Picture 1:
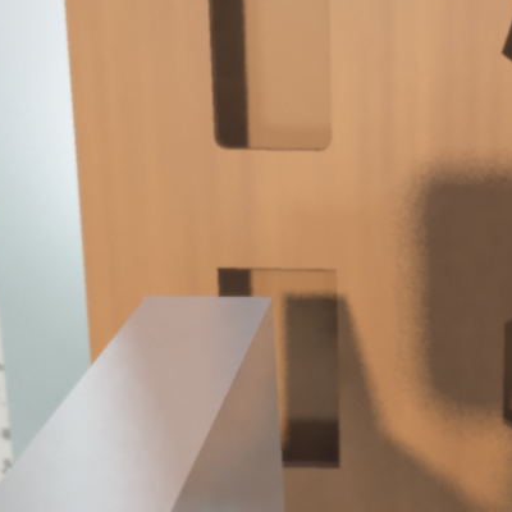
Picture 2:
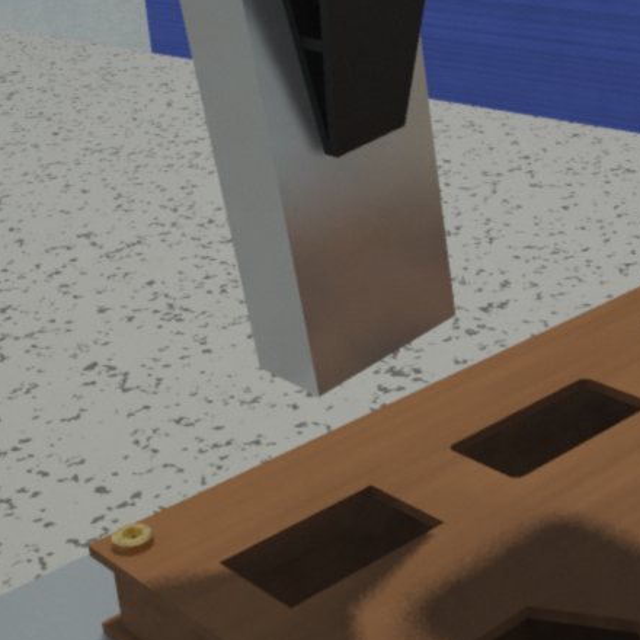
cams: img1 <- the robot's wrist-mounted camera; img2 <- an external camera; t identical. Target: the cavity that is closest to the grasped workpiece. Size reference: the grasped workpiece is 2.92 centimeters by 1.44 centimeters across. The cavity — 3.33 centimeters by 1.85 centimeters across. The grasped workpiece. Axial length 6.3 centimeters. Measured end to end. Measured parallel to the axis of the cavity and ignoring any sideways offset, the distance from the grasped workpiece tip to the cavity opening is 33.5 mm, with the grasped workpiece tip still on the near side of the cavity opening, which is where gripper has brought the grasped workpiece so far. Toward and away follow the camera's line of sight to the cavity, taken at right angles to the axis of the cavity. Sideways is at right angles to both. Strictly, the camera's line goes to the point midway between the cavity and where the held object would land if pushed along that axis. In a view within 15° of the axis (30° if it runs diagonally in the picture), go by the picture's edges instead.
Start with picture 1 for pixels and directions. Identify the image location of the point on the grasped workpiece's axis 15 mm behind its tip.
[183, 482]

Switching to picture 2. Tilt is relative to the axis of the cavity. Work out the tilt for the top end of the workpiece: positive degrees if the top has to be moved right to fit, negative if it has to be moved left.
+5°

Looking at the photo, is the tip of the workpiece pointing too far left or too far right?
It's pointing too far right.

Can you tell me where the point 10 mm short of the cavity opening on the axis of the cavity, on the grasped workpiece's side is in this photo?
[329, 490]

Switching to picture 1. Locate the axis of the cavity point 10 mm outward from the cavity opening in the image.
[265, 395]

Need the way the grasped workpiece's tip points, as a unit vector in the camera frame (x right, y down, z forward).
[0.00, -0.32, 0.95]

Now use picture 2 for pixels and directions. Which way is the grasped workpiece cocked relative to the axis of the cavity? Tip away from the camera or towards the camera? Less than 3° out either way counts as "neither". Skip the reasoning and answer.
away

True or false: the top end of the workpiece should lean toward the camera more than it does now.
False

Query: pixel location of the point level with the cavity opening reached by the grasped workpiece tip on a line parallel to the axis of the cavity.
[371, 521]

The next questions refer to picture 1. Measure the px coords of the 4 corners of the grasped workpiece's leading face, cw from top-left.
[147, 295], [272, 296], [284, 509], [169, 508]

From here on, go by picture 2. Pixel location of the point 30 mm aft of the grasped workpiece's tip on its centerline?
[329, 166]

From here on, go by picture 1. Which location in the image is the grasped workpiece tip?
[219, 407]

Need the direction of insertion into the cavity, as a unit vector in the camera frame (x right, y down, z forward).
[0.01, -0.20, 0.98]

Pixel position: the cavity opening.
[280, 370]

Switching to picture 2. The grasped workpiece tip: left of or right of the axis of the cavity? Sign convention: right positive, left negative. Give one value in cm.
0.7

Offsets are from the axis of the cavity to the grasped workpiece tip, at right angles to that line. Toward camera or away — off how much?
5 mm away from the camera.

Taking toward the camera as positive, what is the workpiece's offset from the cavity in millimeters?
-5 mm

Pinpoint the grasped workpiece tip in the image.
[359, 341]

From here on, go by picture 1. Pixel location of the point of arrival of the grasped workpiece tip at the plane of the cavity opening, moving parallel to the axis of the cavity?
[278, 319]

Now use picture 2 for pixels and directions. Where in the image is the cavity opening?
[333, 542]

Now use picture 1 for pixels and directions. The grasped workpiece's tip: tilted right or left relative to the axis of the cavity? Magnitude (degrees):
left, 5°
